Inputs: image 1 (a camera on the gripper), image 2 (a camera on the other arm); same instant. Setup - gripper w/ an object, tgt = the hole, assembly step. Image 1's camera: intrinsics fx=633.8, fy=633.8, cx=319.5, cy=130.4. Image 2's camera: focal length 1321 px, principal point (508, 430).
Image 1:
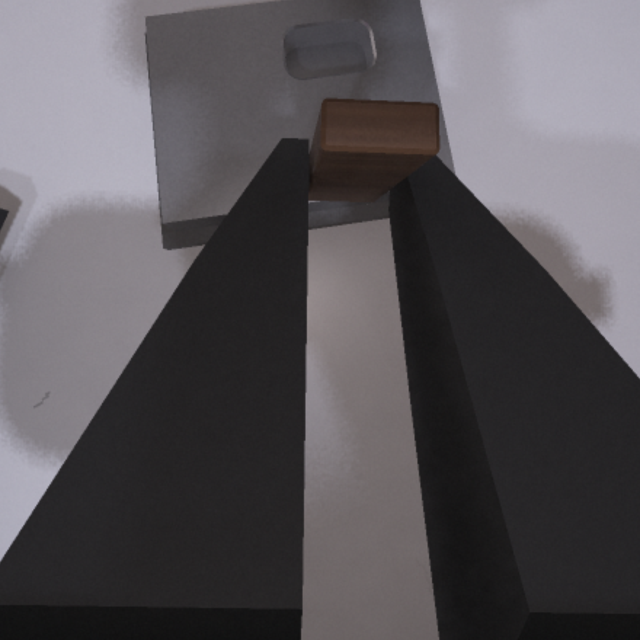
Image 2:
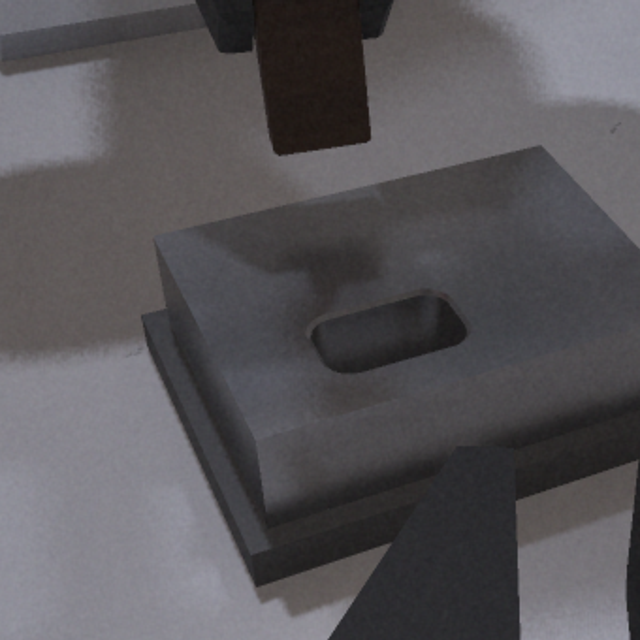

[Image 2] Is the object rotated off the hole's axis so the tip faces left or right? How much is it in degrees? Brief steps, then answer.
Tip at (320, 140)
10 mm back along its center line: (313, 78)
If it were straight, that would be at (315, 79)
The difference has a component of 2.5 px left
At about 6.98 px/mm, that's 2.5 / 6.98 = 0.4 mm
Its back end leans asin(0.4 / 10) = 2° that way, so its tip points right
So: right, 2°

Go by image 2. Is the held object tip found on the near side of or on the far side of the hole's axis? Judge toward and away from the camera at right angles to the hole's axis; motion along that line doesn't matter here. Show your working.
Image 2: tip at (320, 140), hole at (389, 329)
Image 1: tip at (340, 185), hole at (328, 48)
Let g be the gap along the axis, d the offset away from image 2's camera, and s the offset to the right in image 2
s ≈ -8.0 mm
In image 2 it looks 28.6 mm out along the axis: 0.78 g + 0.62 d + 0.02 s = 28.6
In image 1 it looks -27.1 mm out along the axis: 0.38 g - 0.92 d + 0.07 s = -27.1
Solving: g = 10.5 mm, d = 33.2 mm
So: far side

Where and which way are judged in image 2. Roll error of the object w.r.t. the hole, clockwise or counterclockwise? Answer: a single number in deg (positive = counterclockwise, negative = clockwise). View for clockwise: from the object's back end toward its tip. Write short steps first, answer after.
Across its tip, its midline runs from (276, 147) to (364, 134)
Matched to the hole, that would run from (277, 151) to (362, 130)
So it's rolled about 10° clockwise
So: -10

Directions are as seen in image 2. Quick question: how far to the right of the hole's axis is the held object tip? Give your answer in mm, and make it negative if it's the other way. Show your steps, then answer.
Tip at (320, 140), hole at (389, 329)
Gap along the axis ≈ 10.3 mm
Pushed straight in, it lands at (325, 199)
Its miss has a component of 55.1 px left
Scale that way ≈ 6.88 px/mm
Offset = 55.1 / 6.88 = 8.0 mm
So: -8.0

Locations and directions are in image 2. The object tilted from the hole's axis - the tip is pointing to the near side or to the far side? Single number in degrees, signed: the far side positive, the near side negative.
-2

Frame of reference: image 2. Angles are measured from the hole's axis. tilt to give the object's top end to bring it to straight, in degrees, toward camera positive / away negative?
+2°
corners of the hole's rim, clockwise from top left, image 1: (281, 29), (367, 18), (376, 68), (288, 79)
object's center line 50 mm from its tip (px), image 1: (377, 131)
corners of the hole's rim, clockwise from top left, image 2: (302, 322), (438, 286), (475, 336), (334, 376)
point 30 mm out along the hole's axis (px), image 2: (380, 136)
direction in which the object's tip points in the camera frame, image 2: [0.01, 0.75, 0.66]
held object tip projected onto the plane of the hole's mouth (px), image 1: (337, 193)

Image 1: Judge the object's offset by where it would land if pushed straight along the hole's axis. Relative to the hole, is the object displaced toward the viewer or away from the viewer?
Toward the viewer

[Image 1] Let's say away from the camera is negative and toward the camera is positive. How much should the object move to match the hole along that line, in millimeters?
-33.1 mm

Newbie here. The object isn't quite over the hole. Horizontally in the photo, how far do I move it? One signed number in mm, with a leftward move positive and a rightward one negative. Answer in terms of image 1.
+8.0 mm
